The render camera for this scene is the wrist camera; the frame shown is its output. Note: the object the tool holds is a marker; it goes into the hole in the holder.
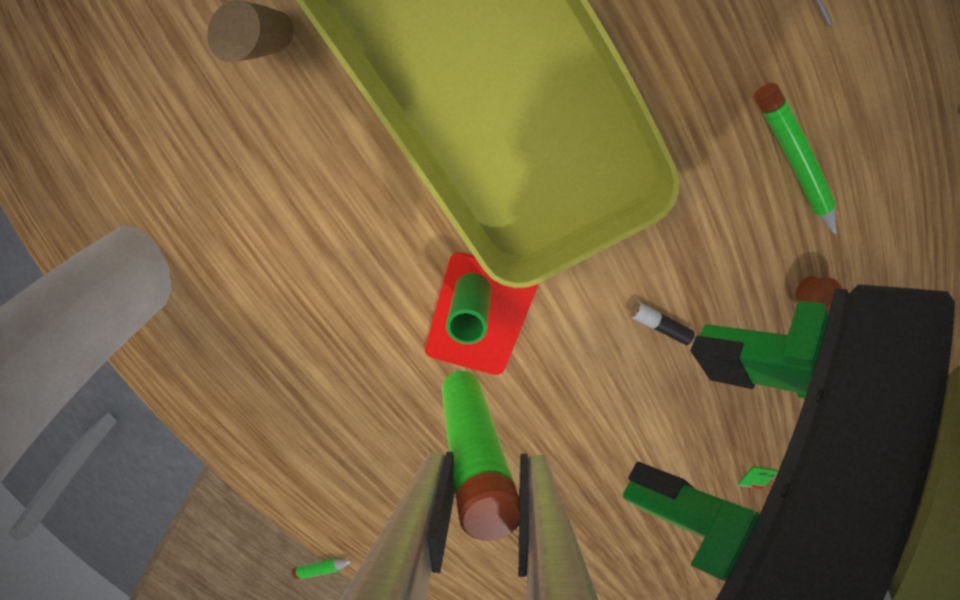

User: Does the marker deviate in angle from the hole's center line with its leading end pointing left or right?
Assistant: left

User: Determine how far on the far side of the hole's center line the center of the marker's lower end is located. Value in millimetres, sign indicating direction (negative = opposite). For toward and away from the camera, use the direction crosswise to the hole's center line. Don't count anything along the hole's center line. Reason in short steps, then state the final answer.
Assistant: Leading end at (457, 370), hole at (466, 327)
Gap along the axis ≈ 34.2 mm
Pushed straight in, it lands at (464, 328)
Its miss has a component of 0.8 px farther from the camera
Scale that way ≈ 1.7 px/mm
Offset = 0.8 / 1.7 = 0.5 mm
So: +0.5

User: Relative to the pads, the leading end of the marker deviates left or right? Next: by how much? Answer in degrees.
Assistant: left, 11 degrees

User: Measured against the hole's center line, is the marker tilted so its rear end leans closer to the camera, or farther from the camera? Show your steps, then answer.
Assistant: Leading end at (457, 370)
50 mm back along its center line: (469, 422)
If it were straight, that would be at (442, 455)
The difference has a component of 31.0 px closer to the camera
At about 1.98 px/mm, that's 31.0 / 1.98 = 15.7 mm
Its rear end leans asin(15.7 / 50) = 18° that way, so its leading end points farther from the camera
So: closer

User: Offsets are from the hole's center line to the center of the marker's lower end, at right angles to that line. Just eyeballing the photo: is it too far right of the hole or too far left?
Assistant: It's too far left.

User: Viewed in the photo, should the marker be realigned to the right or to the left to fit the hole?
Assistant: Right

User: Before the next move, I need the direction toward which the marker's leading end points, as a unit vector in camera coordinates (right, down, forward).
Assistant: [-0.12, -0.21, 0.97]

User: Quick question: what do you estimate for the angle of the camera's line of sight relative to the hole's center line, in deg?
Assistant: 33 degrees

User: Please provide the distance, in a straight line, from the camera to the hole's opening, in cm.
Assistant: 23.1 cm

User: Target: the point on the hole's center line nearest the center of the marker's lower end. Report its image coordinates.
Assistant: (459, 369)
